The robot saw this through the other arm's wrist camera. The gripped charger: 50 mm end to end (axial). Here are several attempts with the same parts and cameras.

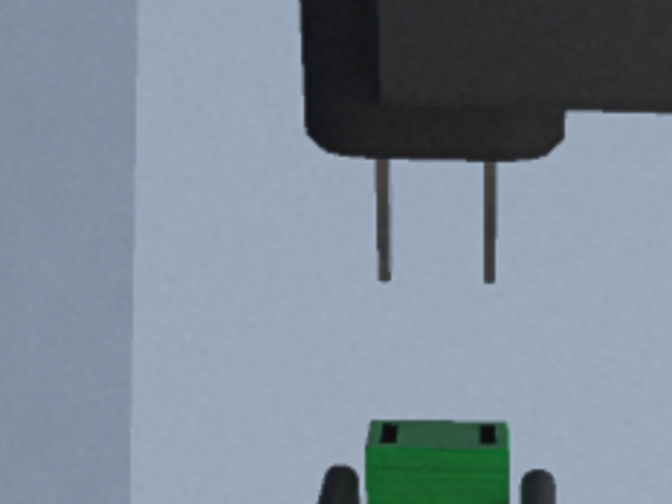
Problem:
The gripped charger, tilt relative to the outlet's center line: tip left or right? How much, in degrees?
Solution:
0°
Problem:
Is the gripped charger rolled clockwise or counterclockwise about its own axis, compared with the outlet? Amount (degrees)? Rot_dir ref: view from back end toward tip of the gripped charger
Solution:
0°
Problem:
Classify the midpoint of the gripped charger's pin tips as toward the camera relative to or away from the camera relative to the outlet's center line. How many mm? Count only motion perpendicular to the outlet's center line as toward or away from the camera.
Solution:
0.0 mm
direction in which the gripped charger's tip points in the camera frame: [-0.04, 0.90, 0.44]

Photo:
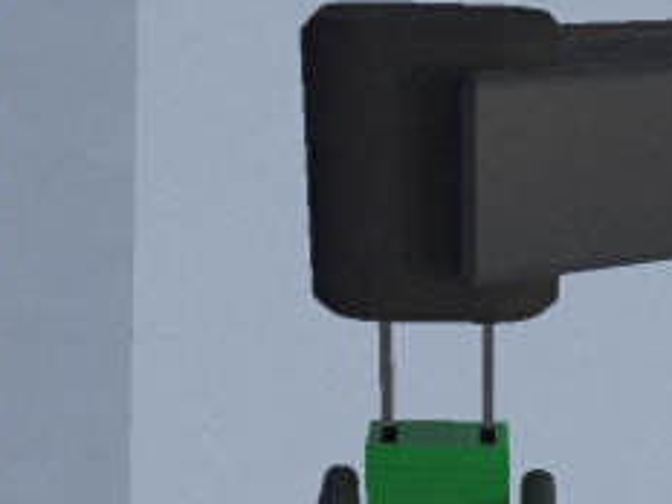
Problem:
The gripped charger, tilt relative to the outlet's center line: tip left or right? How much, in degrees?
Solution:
0°
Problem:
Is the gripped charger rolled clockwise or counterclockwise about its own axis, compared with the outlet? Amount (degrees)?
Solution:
0°
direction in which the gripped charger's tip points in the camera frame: [-0.03, 0.90, 0.44]

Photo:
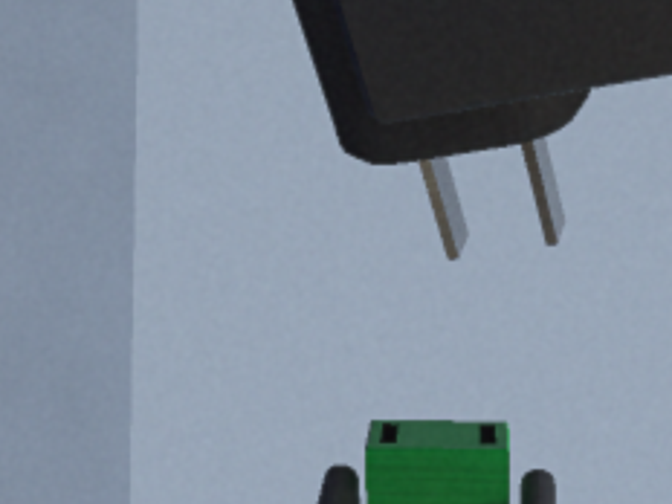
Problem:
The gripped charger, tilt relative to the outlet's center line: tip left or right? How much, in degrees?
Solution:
15° right
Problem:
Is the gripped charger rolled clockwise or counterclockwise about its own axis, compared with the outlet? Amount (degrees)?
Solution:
12° clockwise
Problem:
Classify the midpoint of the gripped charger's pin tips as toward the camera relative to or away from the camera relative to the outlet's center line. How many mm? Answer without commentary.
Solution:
2.9 mm away
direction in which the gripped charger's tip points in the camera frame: [0.22, 0.78, 0.59]

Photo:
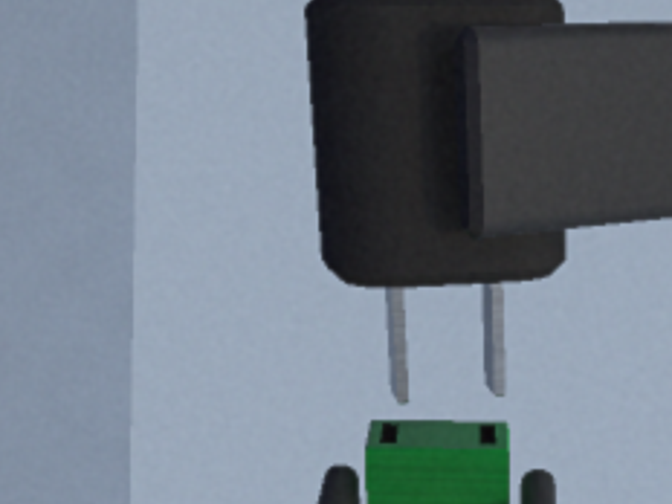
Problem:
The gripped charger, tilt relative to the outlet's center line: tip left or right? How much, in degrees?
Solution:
2° right
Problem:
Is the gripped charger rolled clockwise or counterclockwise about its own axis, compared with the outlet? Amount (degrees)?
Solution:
12° counterclockwise
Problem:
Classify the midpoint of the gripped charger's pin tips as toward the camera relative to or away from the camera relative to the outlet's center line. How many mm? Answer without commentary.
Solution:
4.5 mm away
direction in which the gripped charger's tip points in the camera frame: [0.01, 0.94, 0.35]

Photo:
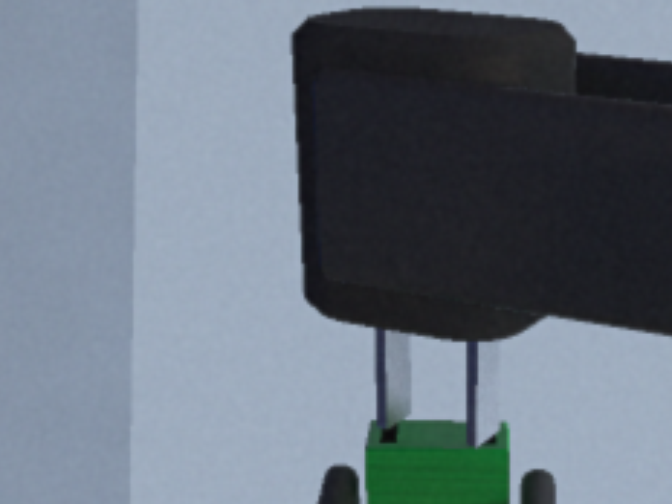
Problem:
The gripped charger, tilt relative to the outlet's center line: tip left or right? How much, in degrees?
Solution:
0°
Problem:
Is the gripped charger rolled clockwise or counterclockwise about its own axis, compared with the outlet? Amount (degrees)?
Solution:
26° clockwise
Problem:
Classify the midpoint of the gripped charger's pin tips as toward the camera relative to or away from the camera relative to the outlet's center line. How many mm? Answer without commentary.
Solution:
2.6 mm toward
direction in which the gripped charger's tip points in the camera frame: [-0.04, 0.90, 0.44]

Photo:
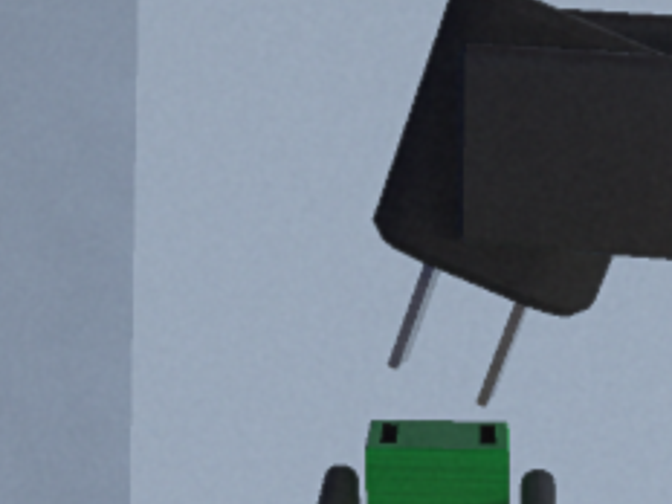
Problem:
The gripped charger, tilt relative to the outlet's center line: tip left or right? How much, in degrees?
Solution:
20° left
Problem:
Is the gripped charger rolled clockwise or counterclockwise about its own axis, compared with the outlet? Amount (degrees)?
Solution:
11° clockwise
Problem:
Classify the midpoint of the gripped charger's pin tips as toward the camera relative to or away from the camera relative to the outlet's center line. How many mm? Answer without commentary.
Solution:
9.4 mm away
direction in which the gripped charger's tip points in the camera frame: [-0.37, 0.86, 0.34]
